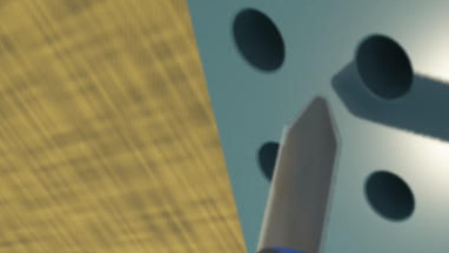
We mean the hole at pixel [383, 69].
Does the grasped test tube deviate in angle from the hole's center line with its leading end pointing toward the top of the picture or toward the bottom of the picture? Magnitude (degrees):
31° up
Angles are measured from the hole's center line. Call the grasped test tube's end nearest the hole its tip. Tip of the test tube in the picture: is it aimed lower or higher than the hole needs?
higher
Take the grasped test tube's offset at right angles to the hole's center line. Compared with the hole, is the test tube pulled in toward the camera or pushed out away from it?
Pushed out
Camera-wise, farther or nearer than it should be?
Farther
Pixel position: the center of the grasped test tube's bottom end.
(321, 97)
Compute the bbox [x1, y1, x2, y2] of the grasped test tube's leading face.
[313, 92, 328, 102]
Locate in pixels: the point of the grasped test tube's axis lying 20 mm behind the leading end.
(305, 177)
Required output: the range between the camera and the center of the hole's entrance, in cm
13.4 cm
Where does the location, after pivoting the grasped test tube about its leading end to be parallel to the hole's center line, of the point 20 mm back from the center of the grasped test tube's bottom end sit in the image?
(262, 136)
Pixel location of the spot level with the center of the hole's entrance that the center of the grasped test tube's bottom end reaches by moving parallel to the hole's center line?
(331, 90)
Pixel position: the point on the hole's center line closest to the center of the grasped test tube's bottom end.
(373, 76)
